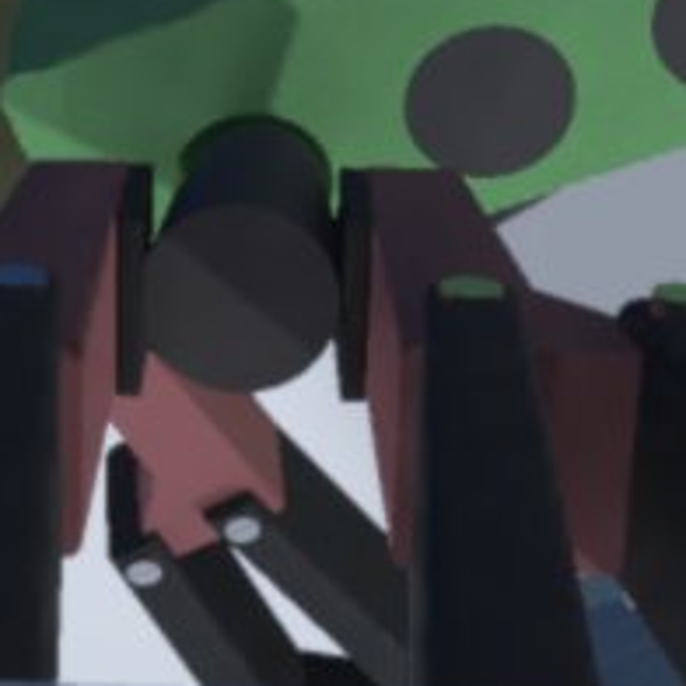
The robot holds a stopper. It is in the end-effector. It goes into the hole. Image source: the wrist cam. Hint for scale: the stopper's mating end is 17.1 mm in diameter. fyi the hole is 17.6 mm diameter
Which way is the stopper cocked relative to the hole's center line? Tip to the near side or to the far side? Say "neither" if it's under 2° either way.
Far side

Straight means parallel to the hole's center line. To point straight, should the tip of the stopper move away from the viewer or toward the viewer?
toward

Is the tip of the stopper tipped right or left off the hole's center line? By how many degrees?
Right, 4°

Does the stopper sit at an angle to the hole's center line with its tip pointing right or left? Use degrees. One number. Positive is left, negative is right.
-4

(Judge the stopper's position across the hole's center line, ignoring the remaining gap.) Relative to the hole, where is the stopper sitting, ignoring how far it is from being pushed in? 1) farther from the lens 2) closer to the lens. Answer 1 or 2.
2

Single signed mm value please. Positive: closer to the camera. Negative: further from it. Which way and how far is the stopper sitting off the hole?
2
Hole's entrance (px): [252, 185]
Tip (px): [259, 182]
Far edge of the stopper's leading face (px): [261, 240]
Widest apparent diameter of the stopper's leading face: 125 px
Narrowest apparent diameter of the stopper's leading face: 118 px
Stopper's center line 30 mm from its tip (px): [241, 286]
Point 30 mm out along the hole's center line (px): [258, 346]
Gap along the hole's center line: 2 mm
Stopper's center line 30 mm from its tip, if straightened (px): [267, 345]
